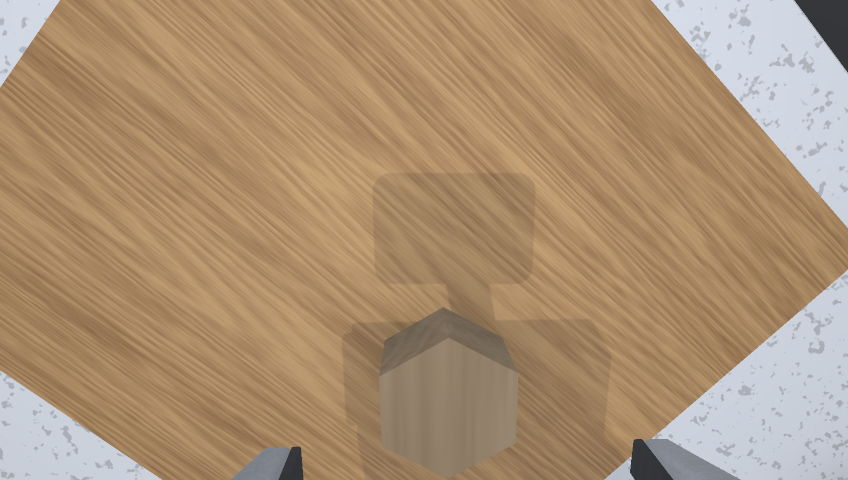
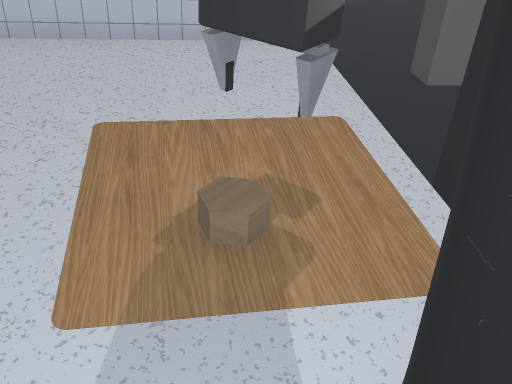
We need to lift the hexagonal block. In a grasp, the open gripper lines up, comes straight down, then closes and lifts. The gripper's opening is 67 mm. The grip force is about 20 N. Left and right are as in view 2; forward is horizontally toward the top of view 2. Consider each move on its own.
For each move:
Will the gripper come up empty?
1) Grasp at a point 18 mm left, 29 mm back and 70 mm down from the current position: No
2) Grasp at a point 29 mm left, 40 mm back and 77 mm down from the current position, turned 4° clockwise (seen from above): No
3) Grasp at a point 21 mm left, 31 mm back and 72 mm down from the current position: No
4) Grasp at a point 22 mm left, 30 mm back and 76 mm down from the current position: No
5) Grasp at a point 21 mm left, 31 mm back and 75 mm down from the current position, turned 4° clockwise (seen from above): No
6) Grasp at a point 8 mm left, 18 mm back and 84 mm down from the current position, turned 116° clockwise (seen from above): Yes
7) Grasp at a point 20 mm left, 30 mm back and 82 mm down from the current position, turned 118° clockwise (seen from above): No
